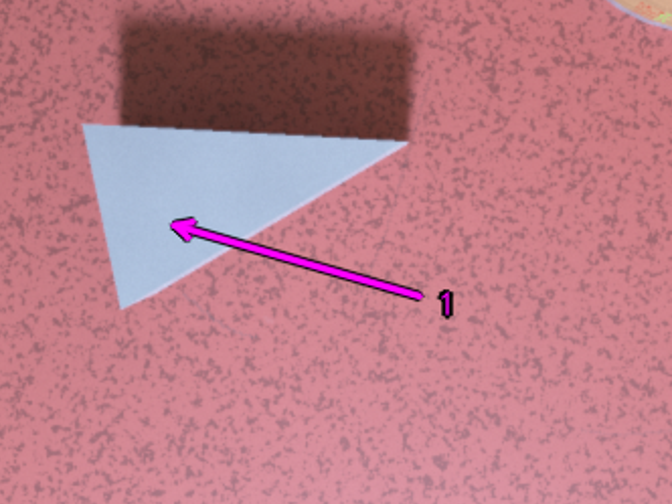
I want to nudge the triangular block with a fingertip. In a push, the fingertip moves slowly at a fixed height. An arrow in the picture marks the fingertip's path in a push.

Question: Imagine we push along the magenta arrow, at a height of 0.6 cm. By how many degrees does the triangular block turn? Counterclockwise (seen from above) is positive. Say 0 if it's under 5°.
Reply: -31
